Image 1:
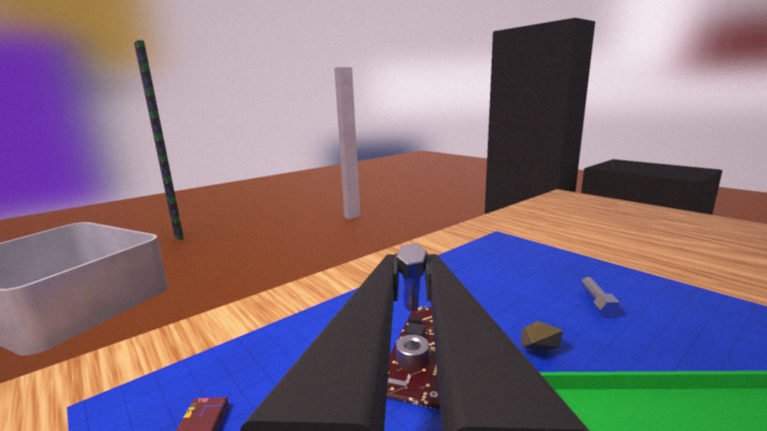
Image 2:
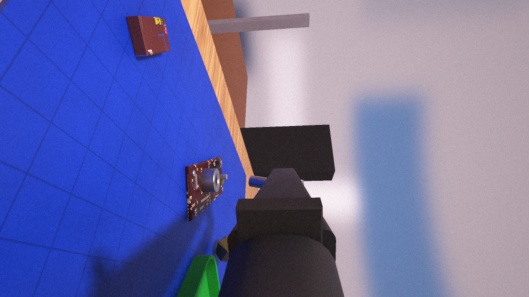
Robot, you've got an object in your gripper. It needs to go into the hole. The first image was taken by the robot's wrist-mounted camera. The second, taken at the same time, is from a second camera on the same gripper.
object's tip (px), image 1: (411, 304)
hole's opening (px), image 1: (412, 344)
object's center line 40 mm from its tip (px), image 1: (411, 254)
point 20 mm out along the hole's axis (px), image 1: (412, 313)
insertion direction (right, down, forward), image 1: [0.03, 0.95, 0.30]
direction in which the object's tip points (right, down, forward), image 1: [0.04, 0.76, 0.65]
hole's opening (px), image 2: (217, 180)
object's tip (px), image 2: (251, 180)
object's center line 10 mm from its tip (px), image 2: (262, 183)
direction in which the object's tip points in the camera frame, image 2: [-0.89, -0.10, 0.44]
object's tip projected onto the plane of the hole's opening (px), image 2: (216, 181)
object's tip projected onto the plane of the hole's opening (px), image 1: (412, 347)
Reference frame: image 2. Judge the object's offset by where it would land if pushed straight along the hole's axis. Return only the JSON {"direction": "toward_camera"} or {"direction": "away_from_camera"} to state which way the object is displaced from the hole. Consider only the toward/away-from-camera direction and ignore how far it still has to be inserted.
{"direction": "toward_camera"}
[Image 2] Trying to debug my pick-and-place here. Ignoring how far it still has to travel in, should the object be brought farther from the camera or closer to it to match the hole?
Farther
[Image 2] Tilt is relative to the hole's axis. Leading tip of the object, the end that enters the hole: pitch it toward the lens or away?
Toward the lens
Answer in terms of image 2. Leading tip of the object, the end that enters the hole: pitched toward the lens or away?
Away
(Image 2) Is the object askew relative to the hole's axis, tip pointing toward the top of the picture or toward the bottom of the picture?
up
